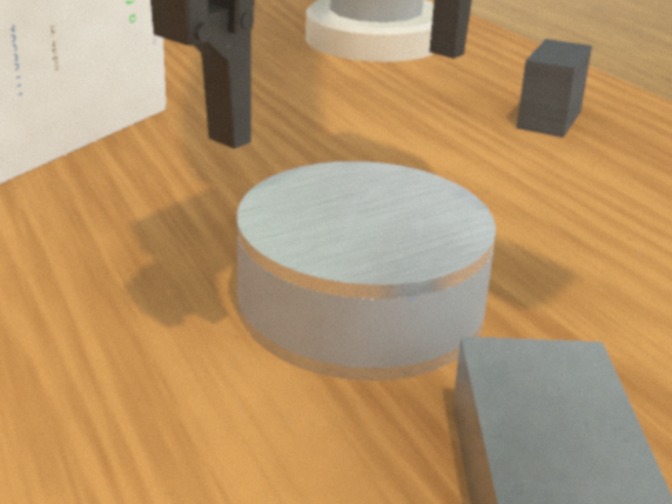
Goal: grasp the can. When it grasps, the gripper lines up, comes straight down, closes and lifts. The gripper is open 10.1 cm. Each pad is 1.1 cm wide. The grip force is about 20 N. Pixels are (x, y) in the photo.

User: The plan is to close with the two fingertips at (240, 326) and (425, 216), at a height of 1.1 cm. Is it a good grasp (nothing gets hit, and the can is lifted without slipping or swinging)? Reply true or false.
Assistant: true
